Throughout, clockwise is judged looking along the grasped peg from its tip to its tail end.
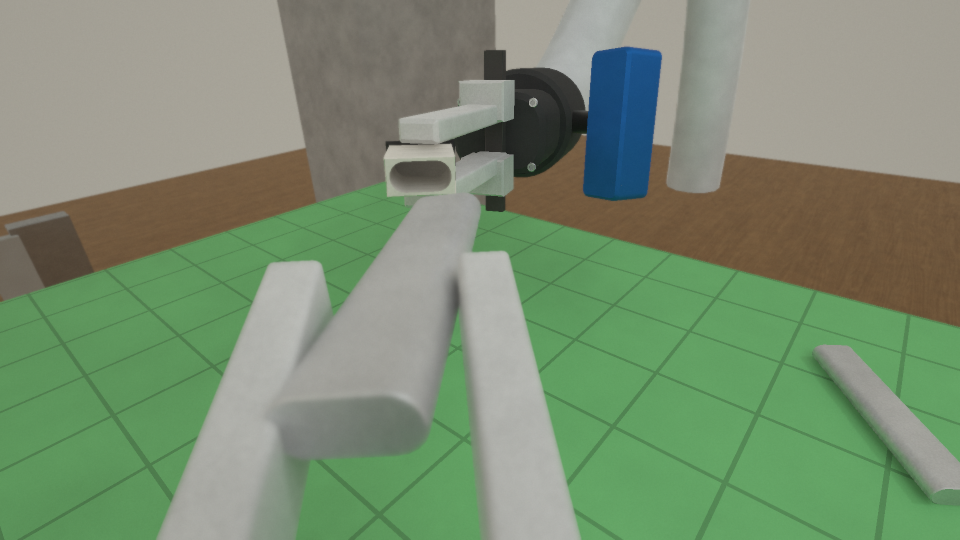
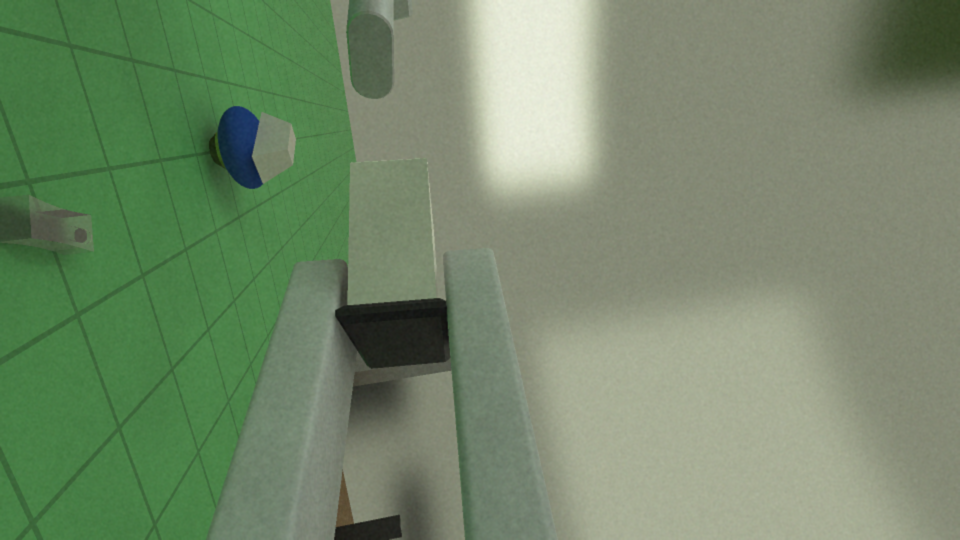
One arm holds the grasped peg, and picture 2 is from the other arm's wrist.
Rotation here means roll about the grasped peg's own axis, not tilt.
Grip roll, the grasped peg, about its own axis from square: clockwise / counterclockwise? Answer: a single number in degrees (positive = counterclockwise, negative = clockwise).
-6
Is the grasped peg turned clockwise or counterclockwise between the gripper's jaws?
clockwise
